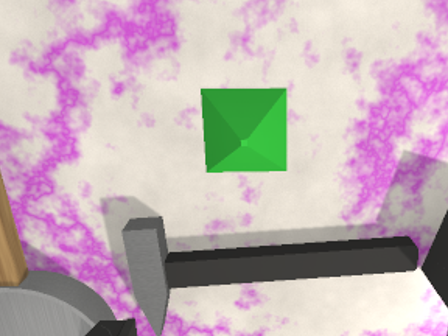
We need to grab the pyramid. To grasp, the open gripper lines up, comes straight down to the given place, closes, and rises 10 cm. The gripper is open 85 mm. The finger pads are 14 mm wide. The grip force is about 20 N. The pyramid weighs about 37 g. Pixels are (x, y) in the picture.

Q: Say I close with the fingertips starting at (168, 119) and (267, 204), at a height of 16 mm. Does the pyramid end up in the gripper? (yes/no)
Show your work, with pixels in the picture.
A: Way in: clear.
The fingers overlap it by 4 mm from their tips.
They meet a corner or a slope.
That's too steep for friction to hold.
Answer: no
